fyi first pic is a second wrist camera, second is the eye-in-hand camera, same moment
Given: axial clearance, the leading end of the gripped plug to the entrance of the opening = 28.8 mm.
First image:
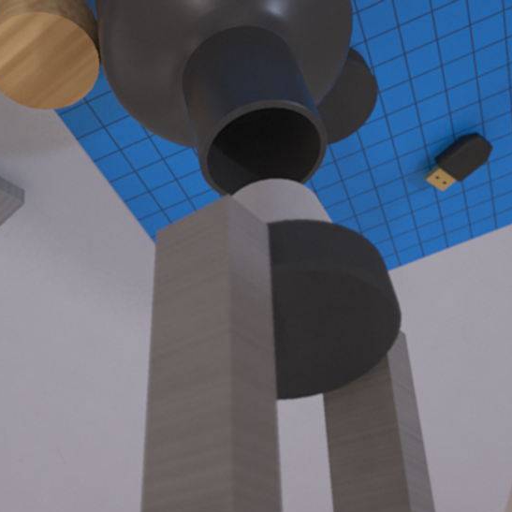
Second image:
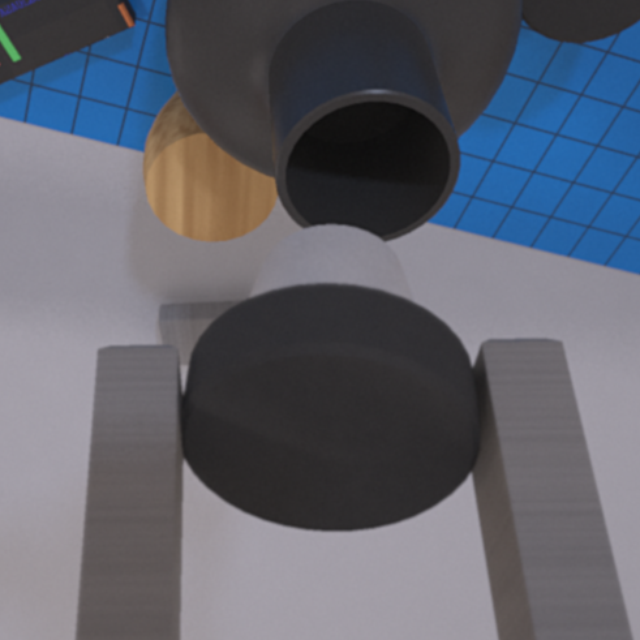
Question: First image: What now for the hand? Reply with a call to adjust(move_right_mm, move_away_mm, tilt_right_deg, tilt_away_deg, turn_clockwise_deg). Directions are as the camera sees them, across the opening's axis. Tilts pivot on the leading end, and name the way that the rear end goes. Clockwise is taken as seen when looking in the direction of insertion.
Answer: adjust(2.9, 8.1, 4, 4, 0)
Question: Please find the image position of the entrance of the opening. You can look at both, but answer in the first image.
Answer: (264, 155)
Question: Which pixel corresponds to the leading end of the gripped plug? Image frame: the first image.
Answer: (270, 219)
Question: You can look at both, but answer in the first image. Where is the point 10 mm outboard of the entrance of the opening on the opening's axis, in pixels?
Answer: (272, 182)
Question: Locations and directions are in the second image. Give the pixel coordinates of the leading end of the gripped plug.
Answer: (331, 280)
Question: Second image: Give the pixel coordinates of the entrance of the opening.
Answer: (367, 174)
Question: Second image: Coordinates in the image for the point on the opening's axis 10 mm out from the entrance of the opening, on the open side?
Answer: (373, 208)
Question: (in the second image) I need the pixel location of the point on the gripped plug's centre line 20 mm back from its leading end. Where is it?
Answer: (328, 378)
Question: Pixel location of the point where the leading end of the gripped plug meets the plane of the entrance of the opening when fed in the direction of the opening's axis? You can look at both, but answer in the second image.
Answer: (318, 171)
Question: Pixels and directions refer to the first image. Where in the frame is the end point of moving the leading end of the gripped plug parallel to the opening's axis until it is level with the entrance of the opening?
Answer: (245, 134)
